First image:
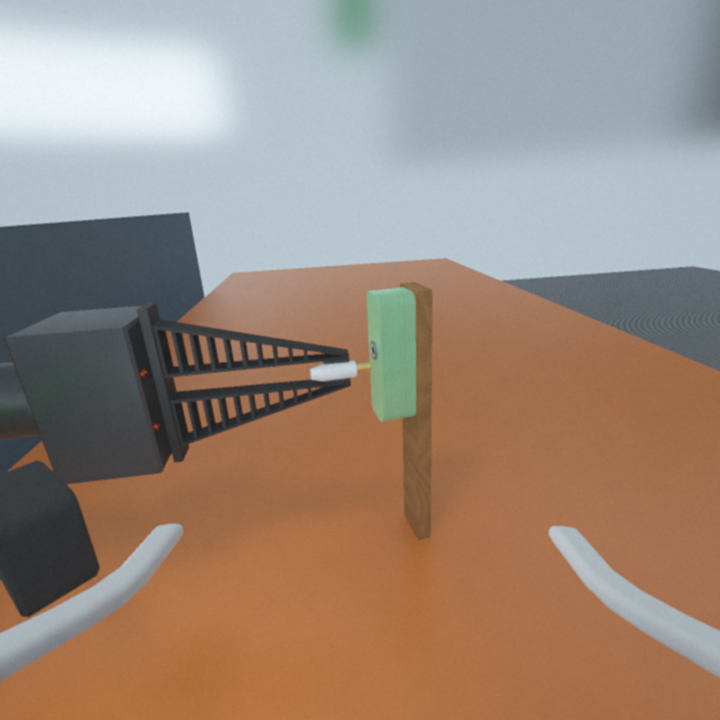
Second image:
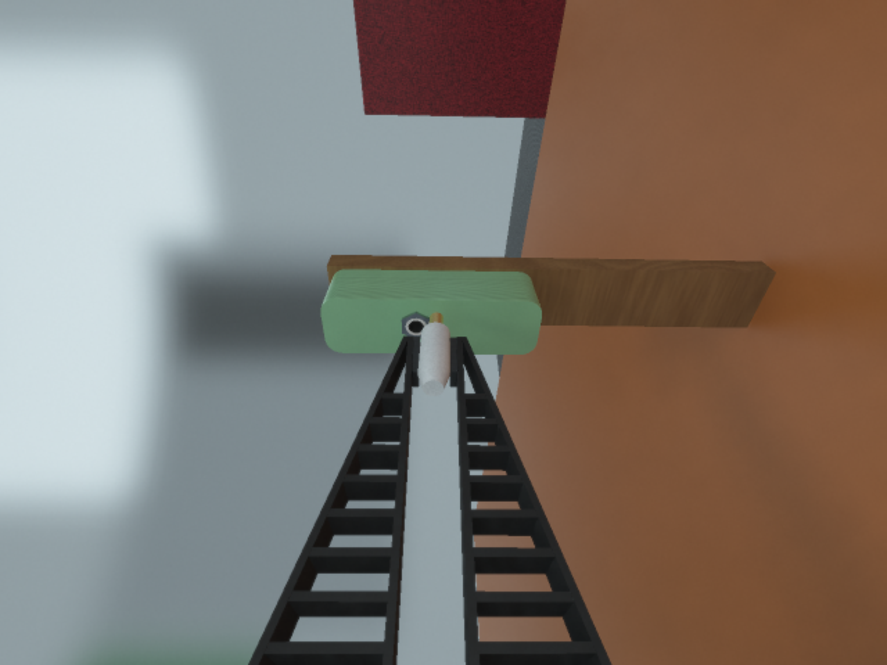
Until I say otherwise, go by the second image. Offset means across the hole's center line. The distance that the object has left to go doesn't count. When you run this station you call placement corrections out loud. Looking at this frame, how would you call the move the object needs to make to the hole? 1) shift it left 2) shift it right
1
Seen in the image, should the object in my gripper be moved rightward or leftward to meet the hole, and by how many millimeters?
Leftward, 7.9 mm
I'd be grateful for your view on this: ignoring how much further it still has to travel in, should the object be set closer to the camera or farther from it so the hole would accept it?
farther
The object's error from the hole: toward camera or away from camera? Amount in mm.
Toward camera, 7.9 mm.
